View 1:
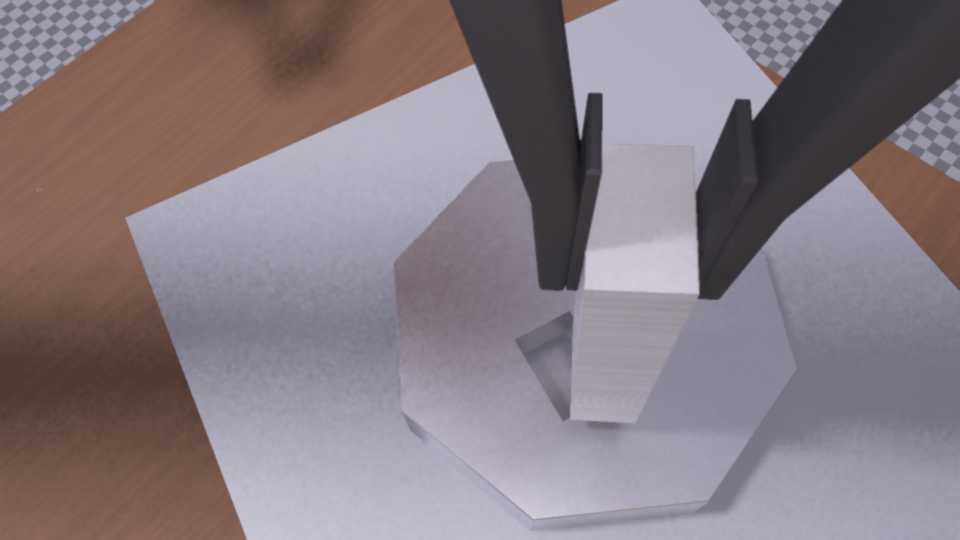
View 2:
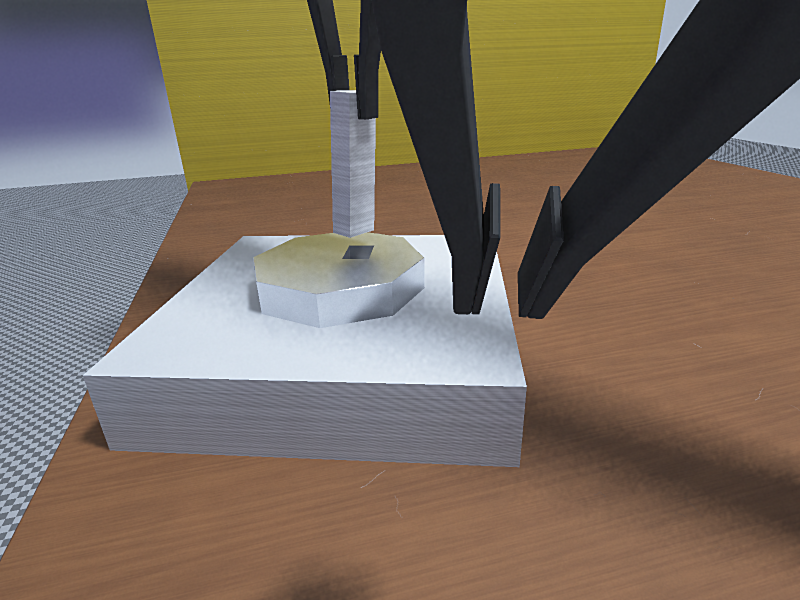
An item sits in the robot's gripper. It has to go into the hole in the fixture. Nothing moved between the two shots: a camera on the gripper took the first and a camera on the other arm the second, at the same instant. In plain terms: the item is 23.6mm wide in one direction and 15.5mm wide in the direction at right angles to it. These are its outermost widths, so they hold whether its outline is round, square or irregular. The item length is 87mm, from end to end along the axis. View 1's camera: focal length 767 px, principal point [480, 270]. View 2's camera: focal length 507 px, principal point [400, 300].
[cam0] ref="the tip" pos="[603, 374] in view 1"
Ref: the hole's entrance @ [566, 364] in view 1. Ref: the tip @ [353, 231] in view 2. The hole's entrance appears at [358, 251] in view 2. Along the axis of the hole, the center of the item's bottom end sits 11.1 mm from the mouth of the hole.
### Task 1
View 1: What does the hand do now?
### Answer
Tilt the item's top 2 deg right and 3 deg to the far side, pivoting on its tip. Roll it 33 deg counterclockwise, as seen from its top. Move the item 10 mm left and 3 mm to the far side. Then push it straight in.
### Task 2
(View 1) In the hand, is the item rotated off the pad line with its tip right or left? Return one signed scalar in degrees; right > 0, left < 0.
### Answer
3
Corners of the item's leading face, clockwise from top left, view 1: [572, 327], [634, 330], [635, 423], [570, 419]
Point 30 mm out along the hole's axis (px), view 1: [575, 322]
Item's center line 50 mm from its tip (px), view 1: [619, 303]
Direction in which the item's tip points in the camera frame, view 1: [0.08, 0.39, 0.92]
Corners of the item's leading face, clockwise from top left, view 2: [333, 232], [357, 225], [374, 230], [350, 238]
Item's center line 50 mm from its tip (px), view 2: [353, 154]
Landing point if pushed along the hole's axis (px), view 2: [355, 247]
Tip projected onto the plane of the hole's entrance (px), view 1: [598, 387]
